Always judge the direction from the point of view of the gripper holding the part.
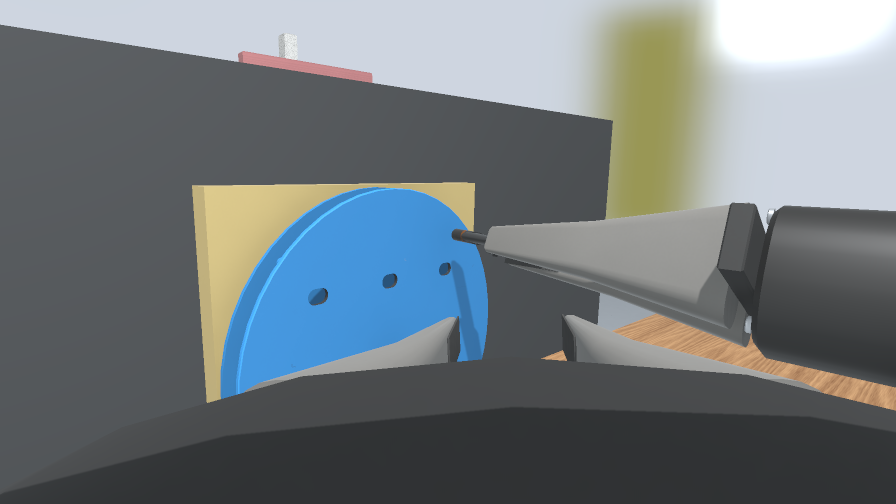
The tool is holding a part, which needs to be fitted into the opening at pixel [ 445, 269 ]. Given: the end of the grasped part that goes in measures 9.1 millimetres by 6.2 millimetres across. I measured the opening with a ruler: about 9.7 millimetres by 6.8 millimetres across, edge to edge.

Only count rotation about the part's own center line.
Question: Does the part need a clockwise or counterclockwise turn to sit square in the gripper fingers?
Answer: clockwise
